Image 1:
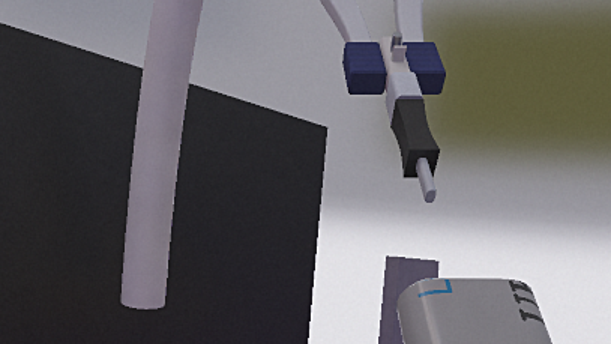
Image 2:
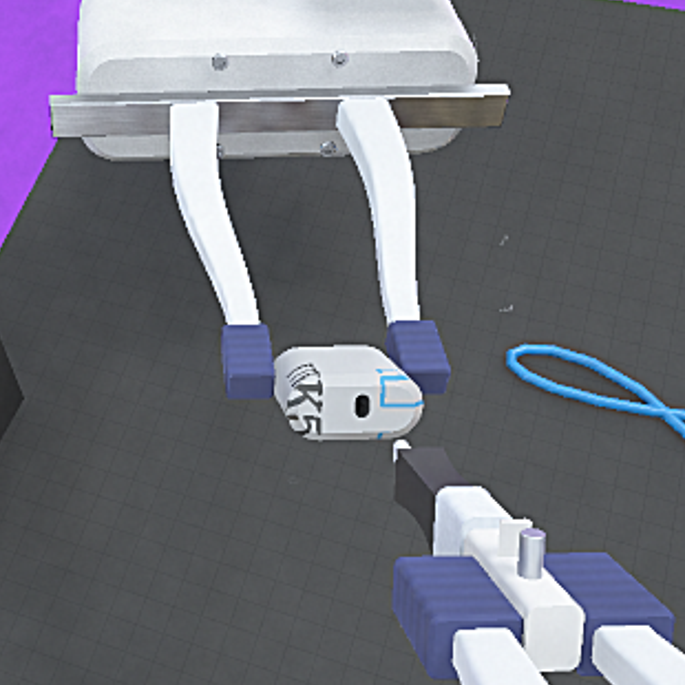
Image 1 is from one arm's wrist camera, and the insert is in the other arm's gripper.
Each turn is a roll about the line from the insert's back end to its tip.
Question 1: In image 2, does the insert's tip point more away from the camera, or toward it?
away
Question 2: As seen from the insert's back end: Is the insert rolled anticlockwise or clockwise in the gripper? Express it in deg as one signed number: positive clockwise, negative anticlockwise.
0
